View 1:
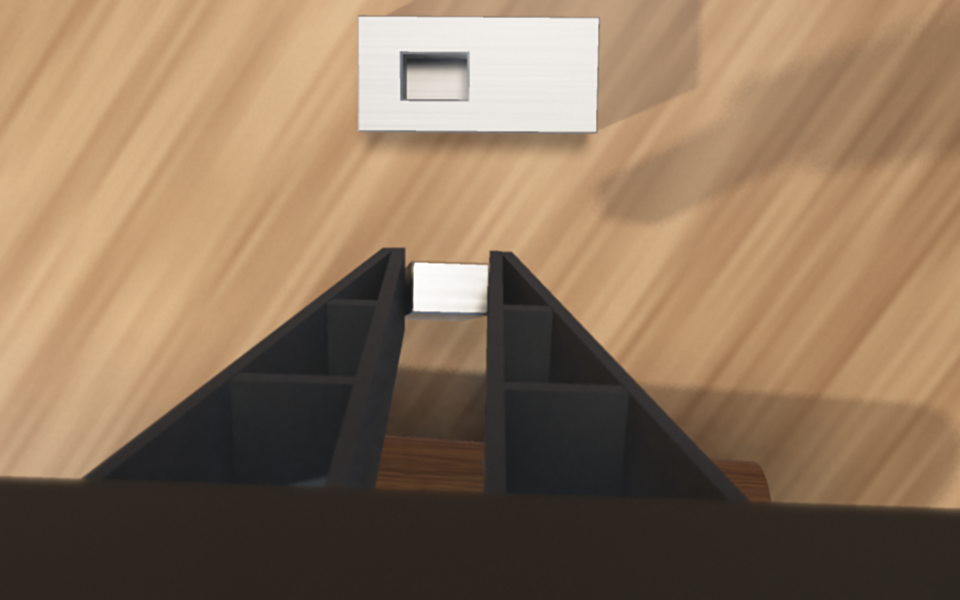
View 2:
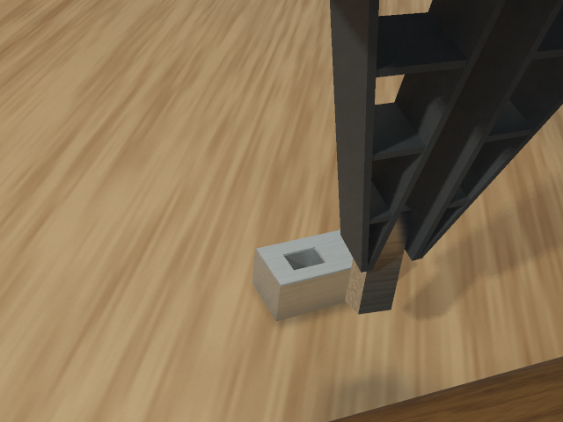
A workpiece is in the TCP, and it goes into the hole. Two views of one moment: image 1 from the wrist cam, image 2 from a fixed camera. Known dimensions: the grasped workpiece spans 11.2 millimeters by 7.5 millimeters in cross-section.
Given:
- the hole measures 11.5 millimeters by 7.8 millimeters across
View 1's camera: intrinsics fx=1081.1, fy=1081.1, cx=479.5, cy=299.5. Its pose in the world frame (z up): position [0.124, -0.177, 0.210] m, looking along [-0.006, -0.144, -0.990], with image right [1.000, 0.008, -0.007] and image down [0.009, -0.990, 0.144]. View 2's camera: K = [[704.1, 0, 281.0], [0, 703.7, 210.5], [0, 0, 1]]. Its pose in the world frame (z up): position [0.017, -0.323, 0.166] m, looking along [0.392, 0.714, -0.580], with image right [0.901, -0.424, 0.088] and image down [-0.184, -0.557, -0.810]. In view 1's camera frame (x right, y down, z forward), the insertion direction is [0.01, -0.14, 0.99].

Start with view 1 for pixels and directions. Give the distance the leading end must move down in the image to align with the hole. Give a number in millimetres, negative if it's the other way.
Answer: -37.9

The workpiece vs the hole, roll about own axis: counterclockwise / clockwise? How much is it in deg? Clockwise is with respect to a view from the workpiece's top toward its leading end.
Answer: clockwise, 1°

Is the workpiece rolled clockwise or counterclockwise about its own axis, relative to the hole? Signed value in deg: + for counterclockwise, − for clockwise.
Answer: -1

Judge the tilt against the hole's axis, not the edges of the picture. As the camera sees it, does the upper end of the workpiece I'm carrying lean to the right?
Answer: Yes

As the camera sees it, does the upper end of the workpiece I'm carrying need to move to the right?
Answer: No

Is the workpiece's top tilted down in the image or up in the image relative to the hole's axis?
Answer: up

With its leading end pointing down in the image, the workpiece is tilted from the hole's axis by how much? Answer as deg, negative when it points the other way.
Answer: 11

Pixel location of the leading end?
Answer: [430, 298]

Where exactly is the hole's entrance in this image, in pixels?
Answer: [434, 76]

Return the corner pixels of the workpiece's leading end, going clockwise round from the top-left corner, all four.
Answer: [398, 275], [463, 277], [462, 321], [397, 319]

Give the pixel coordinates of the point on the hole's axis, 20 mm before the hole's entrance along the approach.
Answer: [428, 68]

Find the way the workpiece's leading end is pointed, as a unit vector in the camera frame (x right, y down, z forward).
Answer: [-0.13, 0.05, 0.99]

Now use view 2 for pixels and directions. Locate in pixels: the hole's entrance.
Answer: [304, 258]

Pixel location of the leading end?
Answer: [367, 306]

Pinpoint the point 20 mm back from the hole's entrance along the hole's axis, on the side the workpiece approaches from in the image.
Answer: [311, 210]

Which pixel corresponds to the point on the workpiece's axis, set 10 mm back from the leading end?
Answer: [374, 275]

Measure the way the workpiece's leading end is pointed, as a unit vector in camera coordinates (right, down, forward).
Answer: [-0.13, 0.92, 0.37]

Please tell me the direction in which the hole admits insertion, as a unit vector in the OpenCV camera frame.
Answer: [-0.09, 0.81, 0.58]

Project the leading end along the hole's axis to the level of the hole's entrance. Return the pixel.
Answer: [361, 335]

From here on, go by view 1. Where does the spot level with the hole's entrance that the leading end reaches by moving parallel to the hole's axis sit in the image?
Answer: [434, 289]

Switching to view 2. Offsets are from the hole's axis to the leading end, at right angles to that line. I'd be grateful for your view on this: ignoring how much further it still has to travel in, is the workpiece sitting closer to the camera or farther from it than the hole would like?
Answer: closer

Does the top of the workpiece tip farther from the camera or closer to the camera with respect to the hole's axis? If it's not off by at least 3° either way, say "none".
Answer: farther
